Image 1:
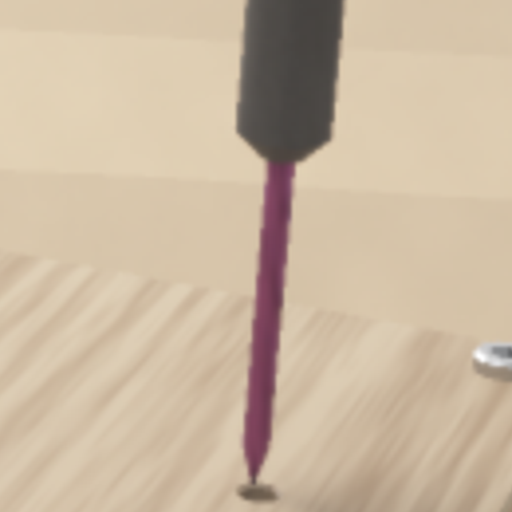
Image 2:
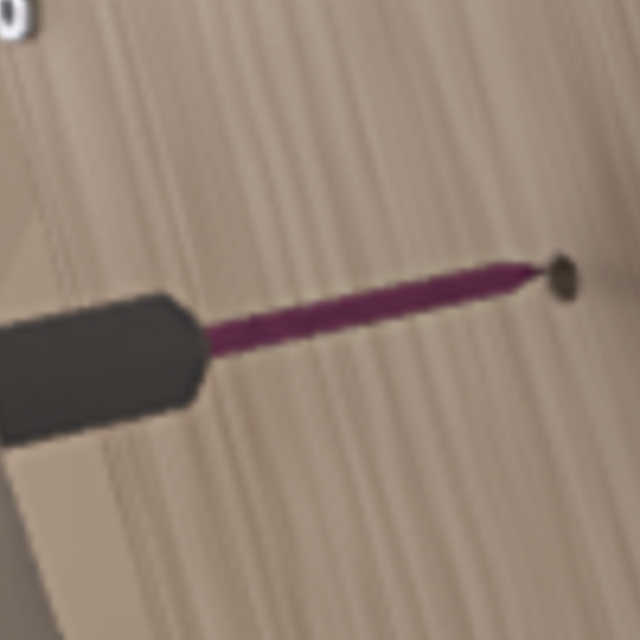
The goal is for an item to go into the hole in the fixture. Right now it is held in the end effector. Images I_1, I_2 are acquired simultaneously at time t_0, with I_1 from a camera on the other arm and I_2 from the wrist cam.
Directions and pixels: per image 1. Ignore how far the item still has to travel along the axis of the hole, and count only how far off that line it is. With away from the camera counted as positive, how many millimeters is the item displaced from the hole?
0.9 mm

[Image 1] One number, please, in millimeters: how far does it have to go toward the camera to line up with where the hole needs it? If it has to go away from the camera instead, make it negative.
+0.9 mm

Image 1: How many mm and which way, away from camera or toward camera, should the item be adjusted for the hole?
0.9 mm toward the camera.
